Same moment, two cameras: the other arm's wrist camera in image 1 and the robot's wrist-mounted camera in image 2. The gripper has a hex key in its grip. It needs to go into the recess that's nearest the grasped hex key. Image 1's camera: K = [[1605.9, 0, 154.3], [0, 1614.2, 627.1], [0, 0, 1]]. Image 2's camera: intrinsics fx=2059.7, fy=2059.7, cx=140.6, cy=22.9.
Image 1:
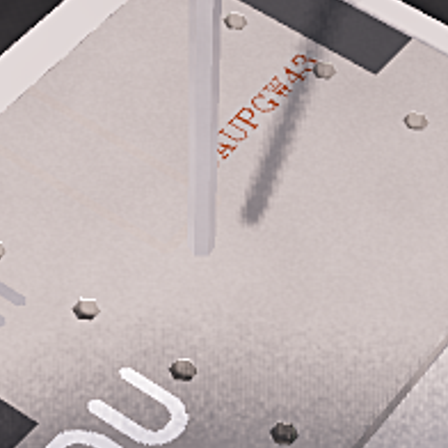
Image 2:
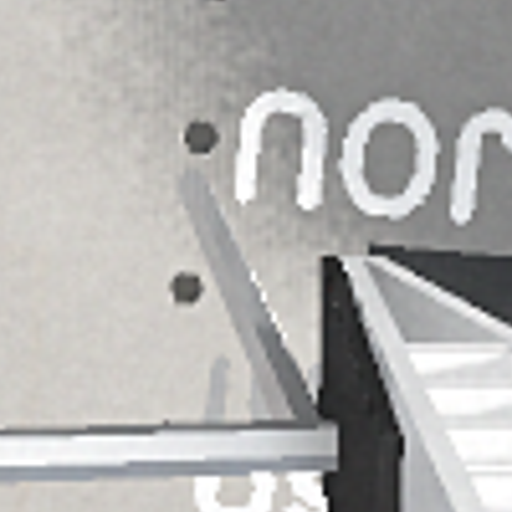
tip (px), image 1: (201, 247)
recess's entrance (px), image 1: (183, 370)
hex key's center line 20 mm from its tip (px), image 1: (202, 139)
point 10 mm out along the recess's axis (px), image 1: (187, 324)
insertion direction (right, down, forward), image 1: [-0.04, 0.48, 0.88]
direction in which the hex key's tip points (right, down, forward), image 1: [0.02, 0.42, 0.91]
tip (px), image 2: (193, 186)
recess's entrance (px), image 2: (200, 137)
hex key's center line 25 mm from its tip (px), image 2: (225, 257)
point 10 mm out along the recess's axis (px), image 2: (203, 157)
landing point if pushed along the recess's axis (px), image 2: (187, 135)
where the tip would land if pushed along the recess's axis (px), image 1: (189, 364)
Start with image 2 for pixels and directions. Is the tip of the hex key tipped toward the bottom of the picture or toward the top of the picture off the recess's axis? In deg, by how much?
up, 1 degree
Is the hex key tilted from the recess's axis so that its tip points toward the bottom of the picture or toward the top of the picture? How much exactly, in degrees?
up, 1 degree
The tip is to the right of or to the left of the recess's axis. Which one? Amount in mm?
left, 1.4 mm
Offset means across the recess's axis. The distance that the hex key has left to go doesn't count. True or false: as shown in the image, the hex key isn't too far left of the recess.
False
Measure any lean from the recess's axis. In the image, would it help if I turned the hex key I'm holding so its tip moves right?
Yes
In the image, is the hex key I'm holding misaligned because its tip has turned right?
No
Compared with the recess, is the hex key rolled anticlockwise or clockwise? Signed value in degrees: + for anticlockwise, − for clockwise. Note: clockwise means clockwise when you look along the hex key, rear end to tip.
5
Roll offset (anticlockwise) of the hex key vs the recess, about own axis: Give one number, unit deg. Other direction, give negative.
5
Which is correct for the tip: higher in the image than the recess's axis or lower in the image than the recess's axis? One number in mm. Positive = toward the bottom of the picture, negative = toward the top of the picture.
-0.2
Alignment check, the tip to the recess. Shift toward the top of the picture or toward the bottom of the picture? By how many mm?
down, 0.2 mm
